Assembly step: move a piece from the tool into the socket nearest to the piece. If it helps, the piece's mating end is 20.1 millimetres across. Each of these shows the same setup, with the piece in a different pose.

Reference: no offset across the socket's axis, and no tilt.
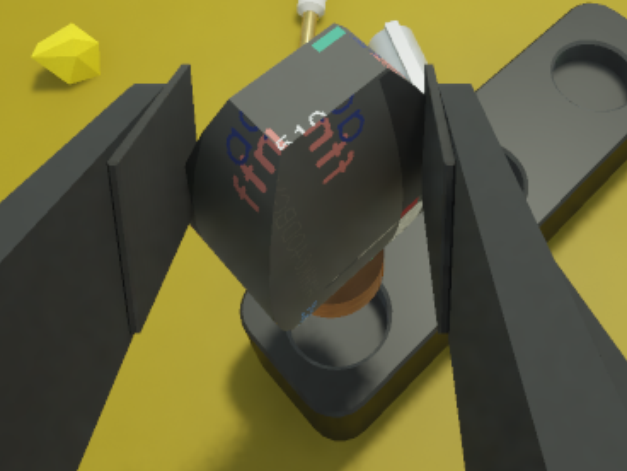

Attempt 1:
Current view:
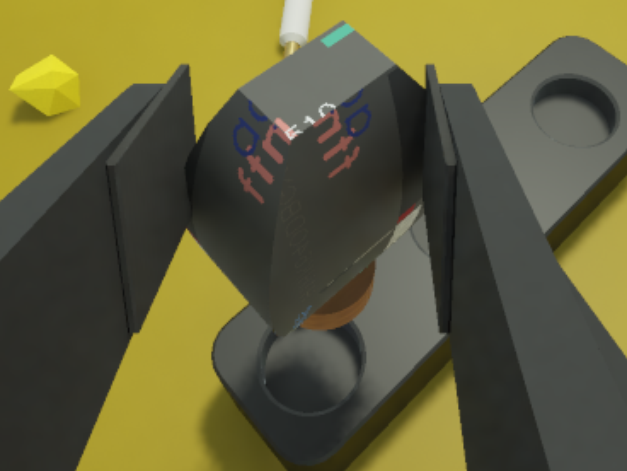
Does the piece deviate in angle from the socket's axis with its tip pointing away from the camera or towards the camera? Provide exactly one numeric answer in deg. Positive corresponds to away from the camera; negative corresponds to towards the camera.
-1.5
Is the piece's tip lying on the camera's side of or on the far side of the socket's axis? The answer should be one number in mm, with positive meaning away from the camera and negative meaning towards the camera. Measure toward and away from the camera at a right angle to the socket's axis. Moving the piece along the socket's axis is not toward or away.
4.4
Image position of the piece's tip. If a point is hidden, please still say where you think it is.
x=321, y=286
